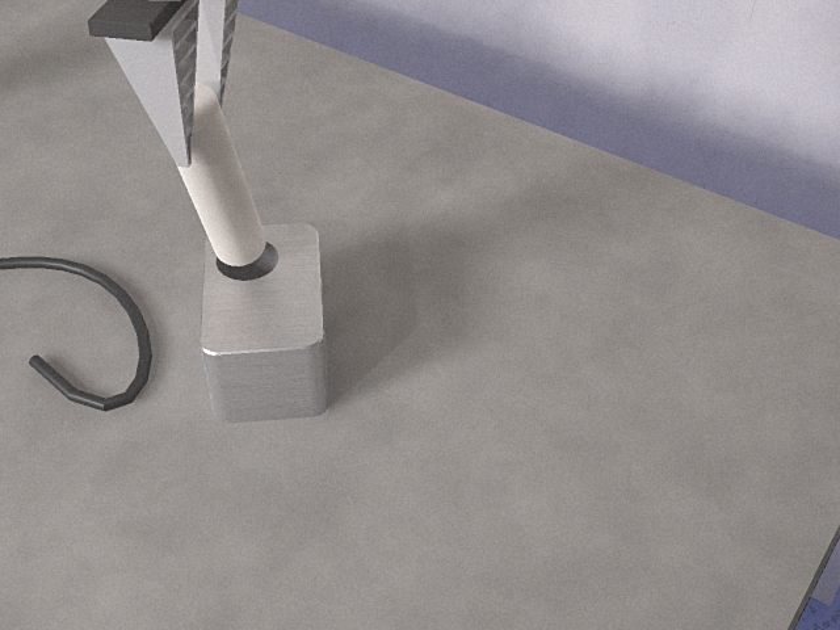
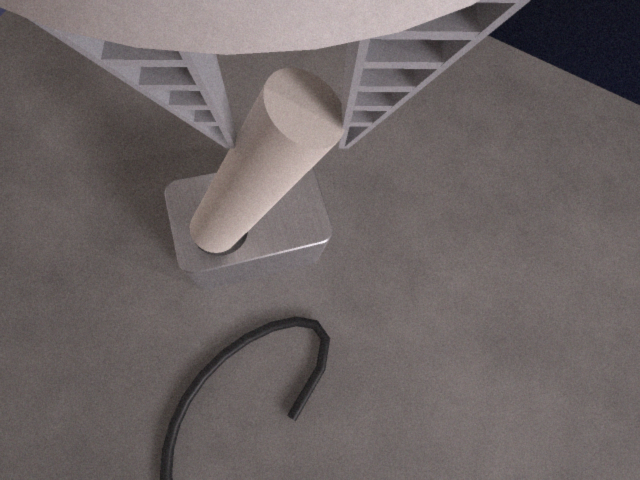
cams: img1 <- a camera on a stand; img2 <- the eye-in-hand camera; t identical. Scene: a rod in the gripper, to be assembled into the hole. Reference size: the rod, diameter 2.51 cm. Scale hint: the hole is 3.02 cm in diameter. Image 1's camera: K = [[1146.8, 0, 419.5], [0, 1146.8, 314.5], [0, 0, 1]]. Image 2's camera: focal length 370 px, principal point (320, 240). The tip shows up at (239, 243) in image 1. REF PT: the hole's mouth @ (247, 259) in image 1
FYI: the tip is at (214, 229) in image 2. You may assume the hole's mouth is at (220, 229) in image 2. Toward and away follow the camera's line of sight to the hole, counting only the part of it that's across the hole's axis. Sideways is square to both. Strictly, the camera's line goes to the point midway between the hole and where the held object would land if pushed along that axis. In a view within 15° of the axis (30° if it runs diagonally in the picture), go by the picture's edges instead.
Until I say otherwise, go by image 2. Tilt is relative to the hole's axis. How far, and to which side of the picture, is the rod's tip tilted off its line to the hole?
18° to the left

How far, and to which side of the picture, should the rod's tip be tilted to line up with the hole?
18° to the right

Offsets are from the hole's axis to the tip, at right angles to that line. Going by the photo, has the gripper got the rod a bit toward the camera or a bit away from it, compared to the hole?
A bit toward the camera, 2.4 mm.

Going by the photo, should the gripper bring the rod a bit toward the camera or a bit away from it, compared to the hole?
A bit away from the camera, 2.4 mm.

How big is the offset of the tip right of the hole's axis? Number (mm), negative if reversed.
-2.6

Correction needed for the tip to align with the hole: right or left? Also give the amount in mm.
2.6 mm right
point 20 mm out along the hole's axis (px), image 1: (242, 227)
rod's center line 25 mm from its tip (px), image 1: (229, 216)
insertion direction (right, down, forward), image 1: [0.00, 0.71, 0.71]
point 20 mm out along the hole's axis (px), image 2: (215, 215)
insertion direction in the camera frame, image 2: [-0.15, 0.30, 0.94]
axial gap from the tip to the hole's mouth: 8.6 mm
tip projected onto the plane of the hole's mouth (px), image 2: (216, 234)
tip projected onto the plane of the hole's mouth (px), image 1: (241, 256)

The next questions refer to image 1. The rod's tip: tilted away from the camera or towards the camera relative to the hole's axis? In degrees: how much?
18° away
